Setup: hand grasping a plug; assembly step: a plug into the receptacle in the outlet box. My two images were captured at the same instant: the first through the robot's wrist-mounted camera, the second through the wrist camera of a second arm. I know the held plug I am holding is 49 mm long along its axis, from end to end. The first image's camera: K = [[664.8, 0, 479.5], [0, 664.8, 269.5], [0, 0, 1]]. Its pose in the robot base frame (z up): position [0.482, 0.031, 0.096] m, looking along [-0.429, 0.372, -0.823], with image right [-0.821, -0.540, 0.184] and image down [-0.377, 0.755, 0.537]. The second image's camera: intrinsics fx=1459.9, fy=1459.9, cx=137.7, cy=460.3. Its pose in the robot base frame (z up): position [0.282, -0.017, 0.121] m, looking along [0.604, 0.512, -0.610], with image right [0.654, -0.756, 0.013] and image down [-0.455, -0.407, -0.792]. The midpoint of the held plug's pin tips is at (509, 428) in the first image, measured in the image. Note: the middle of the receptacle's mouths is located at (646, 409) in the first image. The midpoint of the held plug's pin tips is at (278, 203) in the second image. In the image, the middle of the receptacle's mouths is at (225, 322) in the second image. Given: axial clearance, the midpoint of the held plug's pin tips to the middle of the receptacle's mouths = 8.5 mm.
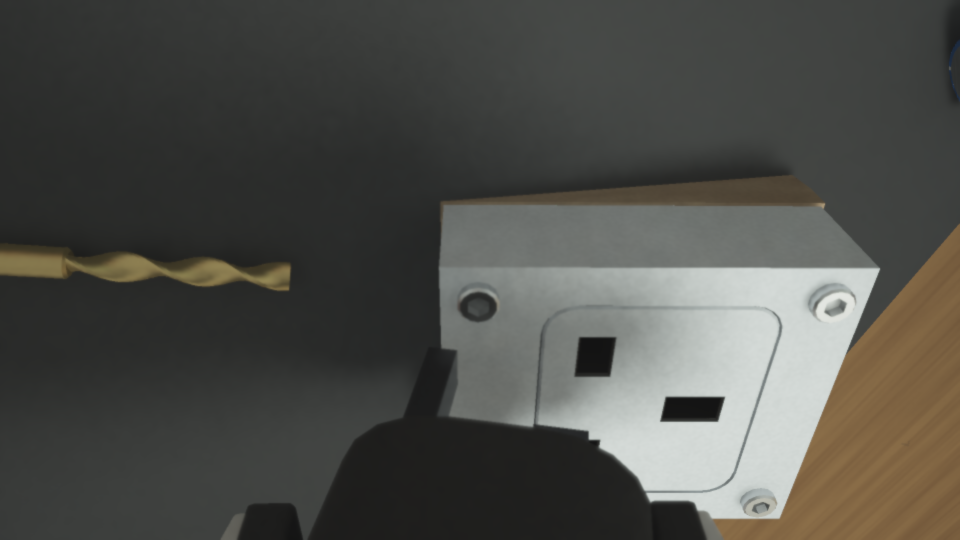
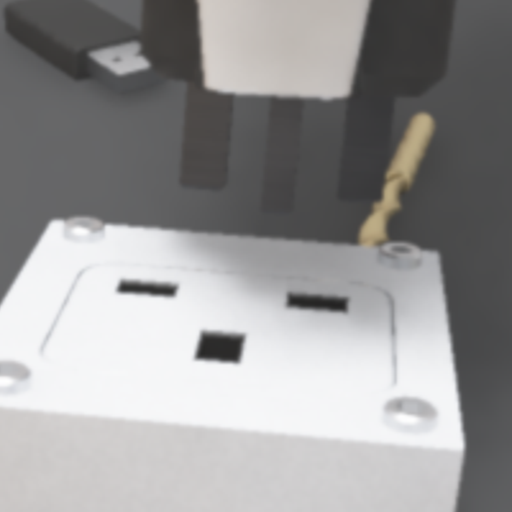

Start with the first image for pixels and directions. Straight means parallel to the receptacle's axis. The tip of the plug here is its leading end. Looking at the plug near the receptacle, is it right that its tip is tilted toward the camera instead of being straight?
No
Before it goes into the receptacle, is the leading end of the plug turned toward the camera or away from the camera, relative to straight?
away
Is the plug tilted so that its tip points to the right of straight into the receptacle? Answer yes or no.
yes
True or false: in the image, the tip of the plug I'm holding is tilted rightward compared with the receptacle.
True
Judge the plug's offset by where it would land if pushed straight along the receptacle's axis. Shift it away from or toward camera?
Away
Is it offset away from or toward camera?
Toward
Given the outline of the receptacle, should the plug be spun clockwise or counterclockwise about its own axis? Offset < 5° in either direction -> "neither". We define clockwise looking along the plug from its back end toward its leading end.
neither
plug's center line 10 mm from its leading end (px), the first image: (499, 482)
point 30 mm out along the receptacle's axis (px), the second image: (242, 77)
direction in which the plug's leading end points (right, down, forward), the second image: [-0.07, 0.95, 0.30]
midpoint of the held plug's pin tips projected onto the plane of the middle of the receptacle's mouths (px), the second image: (273, 263)
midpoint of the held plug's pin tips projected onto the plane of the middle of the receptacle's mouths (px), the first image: (506, 388)
